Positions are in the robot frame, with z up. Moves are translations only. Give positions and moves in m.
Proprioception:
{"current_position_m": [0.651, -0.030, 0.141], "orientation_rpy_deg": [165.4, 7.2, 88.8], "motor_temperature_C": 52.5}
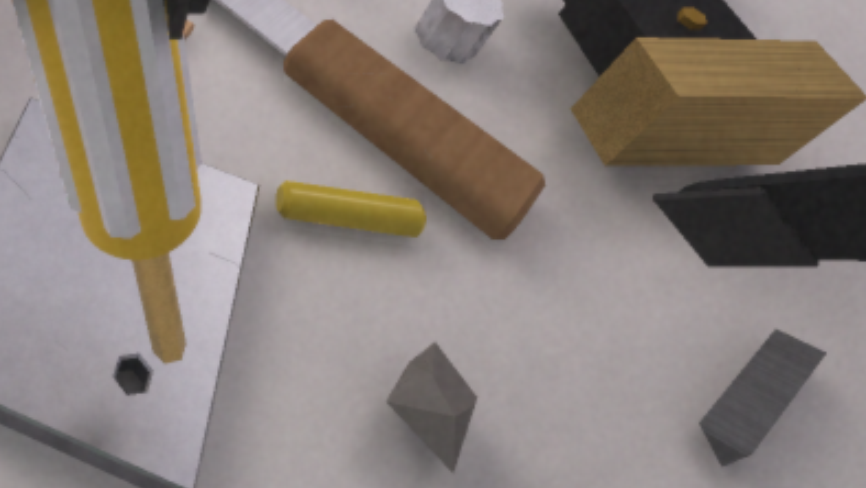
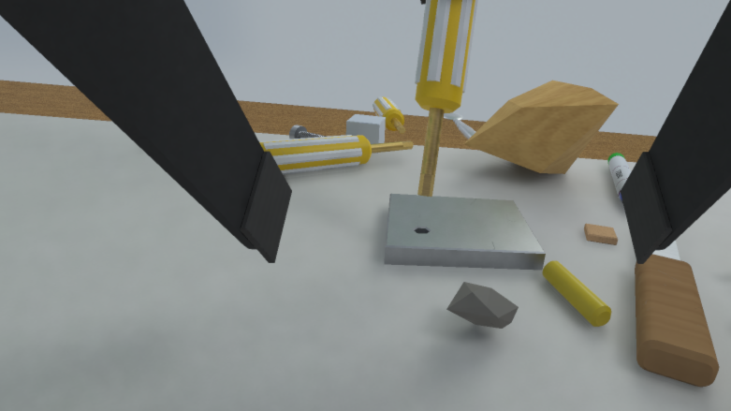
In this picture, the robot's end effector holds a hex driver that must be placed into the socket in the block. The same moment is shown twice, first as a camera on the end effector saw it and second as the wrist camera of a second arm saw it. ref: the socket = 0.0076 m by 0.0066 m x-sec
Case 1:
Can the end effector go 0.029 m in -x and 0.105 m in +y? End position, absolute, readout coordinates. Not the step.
[0.622, 0.075, 0.141]
